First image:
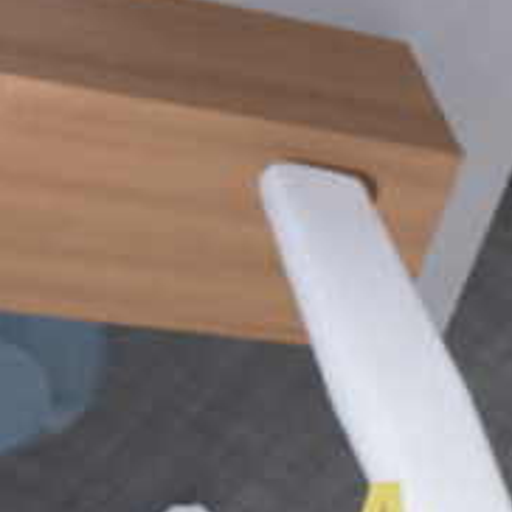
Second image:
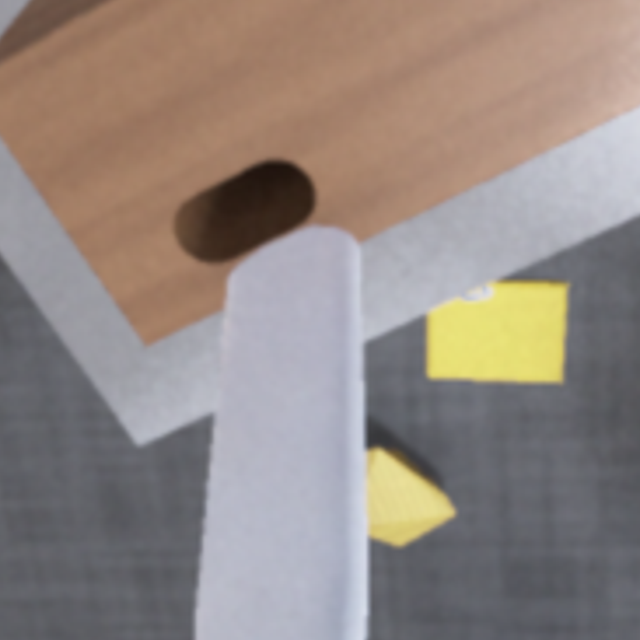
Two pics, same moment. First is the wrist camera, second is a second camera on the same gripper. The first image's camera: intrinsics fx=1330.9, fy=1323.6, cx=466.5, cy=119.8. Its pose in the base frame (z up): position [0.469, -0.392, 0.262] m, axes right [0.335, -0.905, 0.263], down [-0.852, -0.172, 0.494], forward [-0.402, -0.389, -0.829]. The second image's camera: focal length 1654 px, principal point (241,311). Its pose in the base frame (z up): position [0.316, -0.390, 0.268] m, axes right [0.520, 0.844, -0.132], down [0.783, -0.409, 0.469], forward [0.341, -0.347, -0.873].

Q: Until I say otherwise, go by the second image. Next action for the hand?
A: Swing the gripped handle's back end 6 degrees to the left and 4 degrees toward the viewer, pivoting on its leading end. Twist it 3 degrees anticlockwise, as seen from its back end. Move the gripped handle 7 mm to the left. Then push it straight in.
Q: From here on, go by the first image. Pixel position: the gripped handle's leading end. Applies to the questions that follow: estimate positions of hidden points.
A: (307,179)
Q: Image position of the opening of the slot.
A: (321,190)
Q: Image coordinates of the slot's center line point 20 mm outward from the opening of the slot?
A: (346,268)
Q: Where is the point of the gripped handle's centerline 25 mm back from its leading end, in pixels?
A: (342,261)
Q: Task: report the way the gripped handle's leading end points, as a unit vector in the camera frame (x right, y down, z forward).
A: [-0.28, -0.38, 0.88]
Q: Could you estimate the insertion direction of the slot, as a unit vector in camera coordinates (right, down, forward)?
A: [-0.26, -0.49, 0.83]
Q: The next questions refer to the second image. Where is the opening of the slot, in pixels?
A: (244,212)
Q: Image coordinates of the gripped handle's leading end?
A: (294,250)
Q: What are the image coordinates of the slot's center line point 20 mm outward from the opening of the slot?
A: (219,291)
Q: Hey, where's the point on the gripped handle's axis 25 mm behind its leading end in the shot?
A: (289,381)
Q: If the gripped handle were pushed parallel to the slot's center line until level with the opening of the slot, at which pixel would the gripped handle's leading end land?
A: (299,228)
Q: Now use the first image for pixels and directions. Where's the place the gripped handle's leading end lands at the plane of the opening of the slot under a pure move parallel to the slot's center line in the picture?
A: (301,158)
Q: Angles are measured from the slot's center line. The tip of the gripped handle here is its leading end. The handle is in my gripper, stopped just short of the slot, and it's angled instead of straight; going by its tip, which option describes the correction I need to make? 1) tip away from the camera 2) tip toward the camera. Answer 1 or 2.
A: 2
